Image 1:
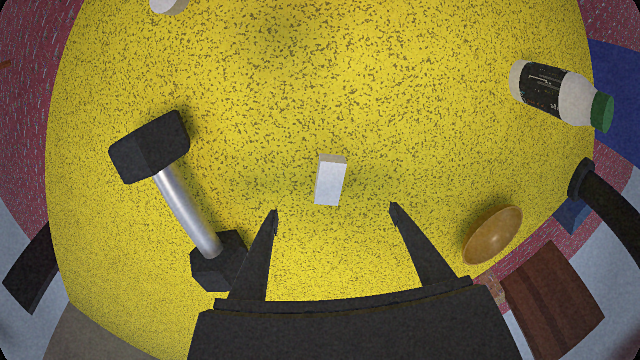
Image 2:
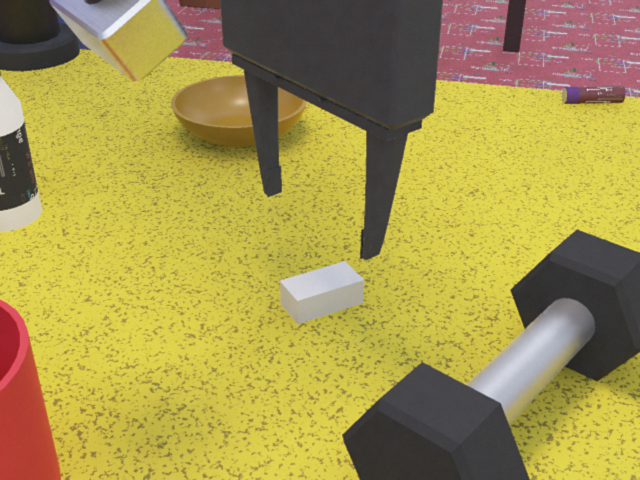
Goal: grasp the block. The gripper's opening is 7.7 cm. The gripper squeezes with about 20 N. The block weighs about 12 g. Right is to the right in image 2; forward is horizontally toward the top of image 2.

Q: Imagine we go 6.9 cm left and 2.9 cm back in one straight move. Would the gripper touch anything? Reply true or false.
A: false
